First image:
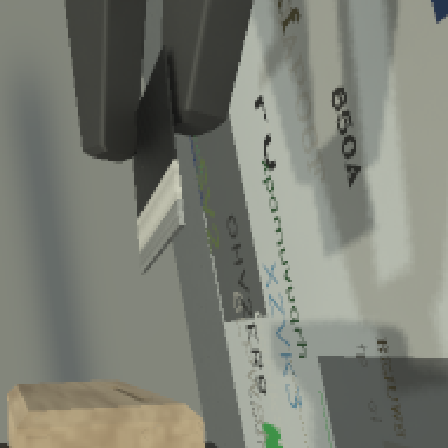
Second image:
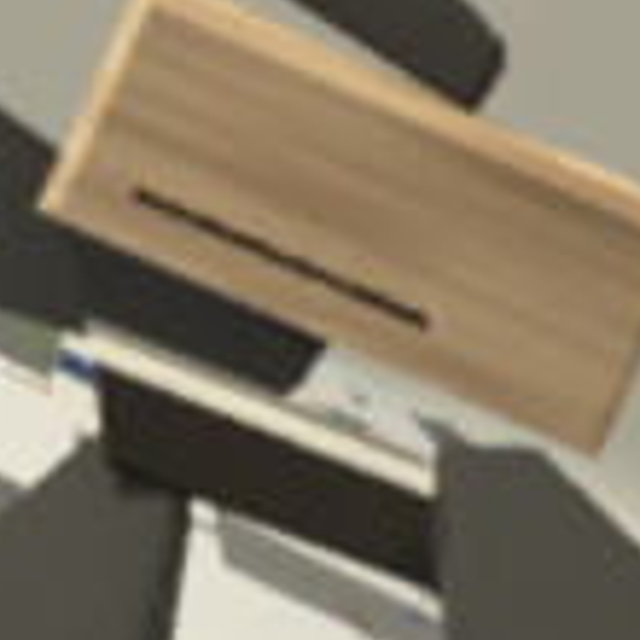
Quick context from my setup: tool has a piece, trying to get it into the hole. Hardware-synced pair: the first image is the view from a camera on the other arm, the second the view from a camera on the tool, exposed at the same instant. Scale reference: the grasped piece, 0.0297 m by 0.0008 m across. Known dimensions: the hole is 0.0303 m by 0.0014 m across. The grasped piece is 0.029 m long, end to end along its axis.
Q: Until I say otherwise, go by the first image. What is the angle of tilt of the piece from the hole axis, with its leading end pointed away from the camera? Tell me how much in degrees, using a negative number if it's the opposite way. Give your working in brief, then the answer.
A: Leading end at (160, 252)
20 mm back along its center line: (150, 138)
If it were straight, that would be at (154, 132)
The difference has a component of 4.5 px farther from the camera
At about 1.59 px/mm, that's 4.5 / 1.59 = 2.8 mm
Its tail end leans asin(2.8 / 20) = 8° that way, so its leading end points closer to the camera
Answer: -8

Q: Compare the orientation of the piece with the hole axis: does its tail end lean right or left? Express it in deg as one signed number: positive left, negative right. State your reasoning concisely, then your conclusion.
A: Leading end at (160, 252)
20 mm back along its center line: (150, 138)
If it were straight, that would be at (154, 132)
The difference has a component of 4.0 px left
At about 5.97 px/mm, that's 4.0 / 5.97 = 0.7 mm
Its tail end leans asin(0.7 / 20) = 2° that way, so its leading end points right
Answer: 2

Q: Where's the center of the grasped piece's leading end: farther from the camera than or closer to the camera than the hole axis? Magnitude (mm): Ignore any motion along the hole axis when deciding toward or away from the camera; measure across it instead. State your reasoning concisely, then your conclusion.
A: The first image: leading end at (160, 252), hole at (128, 392)
The second image: leading end at (255, 391), hole at (283, 260)
Let g be the gap along the axis, d the offset away from the first image's camera, and s the offset to the right in the first image
s ≈ 6.2 mm
In the first image it looks 22.4 mm out along the axis: 1.0 g + 0.08 d = 22.4
In the second image it looks -3.0 mm across the axis (right is positive): 0.76 d - 0.65 s = -3.0
Solving: g = 22.3 mm, d = 1.4 mm
Answer: 1.4 mm farther

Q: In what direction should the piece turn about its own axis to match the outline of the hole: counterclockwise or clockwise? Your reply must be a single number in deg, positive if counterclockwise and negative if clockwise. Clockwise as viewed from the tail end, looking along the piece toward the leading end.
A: 0

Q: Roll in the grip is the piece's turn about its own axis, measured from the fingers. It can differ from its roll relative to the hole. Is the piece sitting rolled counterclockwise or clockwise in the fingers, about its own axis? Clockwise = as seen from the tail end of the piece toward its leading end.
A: clockwise

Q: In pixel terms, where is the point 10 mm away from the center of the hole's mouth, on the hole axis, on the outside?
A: (125, 329)

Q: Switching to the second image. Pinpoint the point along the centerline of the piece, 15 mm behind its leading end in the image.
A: (283, 462)

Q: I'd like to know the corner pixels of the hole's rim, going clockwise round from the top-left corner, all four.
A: (137, 186), (435, 320), (429, 333), (131, 200)

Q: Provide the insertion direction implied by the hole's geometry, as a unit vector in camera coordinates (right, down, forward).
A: [0.01, -0.07, 1.00]

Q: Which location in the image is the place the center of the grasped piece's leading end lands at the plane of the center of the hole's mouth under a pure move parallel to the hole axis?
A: (255, 323)

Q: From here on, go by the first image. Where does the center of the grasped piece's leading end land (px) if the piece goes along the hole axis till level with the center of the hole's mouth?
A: (167, 390)
